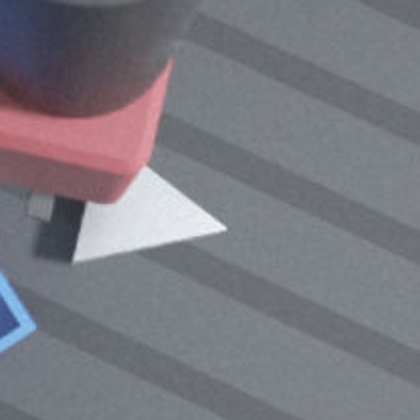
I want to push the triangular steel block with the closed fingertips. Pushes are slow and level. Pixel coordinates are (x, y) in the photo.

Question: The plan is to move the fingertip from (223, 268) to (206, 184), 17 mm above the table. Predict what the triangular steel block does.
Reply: It slides, and turns counterclockwise by about 40° (seen from above).
